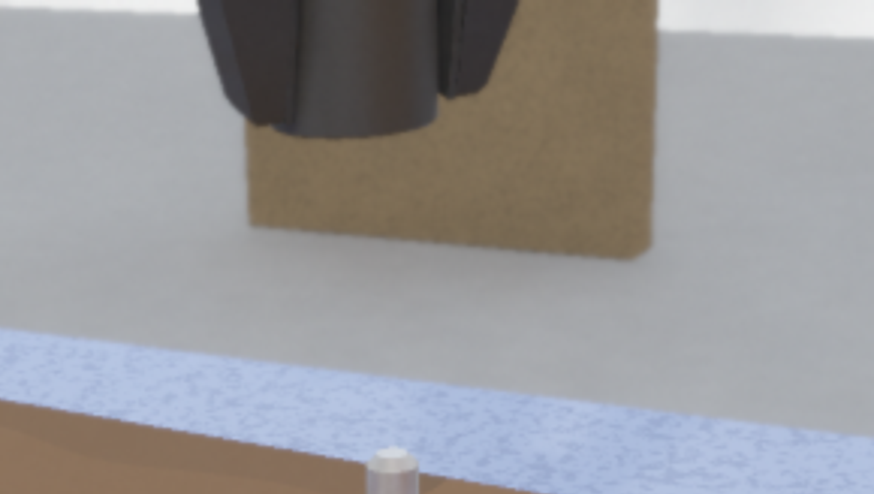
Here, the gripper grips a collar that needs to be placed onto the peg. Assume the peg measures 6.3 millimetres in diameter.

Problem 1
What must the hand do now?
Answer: Move the collar 3.6 mm right and 6.9 mm toward the camera. Then slide it straight on.
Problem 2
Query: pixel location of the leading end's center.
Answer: (354,122)
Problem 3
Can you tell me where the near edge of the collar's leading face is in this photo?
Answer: (353,139)
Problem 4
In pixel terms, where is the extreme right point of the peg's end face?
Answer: (407,452)
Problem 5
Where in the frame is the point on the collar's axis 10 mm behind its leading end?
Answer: (351,31)
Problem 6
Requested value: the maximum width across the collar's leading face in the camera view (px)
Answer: 168
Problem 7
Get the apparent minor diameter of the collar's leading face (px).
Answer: 33
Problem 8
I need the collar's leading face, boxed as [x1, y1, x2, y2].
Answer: [270, 105, 438, 139]
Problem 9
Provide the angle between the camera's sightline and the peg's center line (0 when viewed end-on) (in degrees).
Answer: 70
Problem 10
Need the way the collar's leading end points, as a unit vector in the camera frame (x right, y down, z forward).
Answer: [0.07, 0.90, 0.43]
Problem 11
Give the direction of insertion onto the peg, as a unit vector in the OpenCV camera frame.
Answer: [0.07, 0.89, 0.45]
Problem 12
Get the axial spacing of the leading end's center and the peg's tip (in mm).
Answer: 37.3
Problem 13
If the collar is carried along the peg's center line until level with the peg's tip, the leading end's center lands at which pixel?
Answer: (361,434)
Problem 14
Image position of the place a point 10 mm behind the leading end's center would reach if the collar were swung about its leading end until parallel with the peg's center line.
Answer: (351,31)
